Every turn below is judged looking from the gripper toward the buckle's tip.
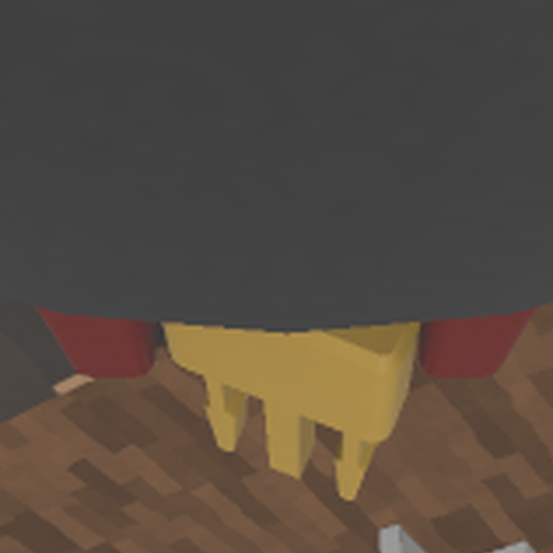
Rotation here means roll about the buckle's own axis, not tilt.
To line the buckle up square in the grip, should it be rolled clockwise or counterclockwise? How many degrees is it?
counterclockwise, 22°
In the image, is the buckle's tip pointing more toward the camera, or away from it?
away
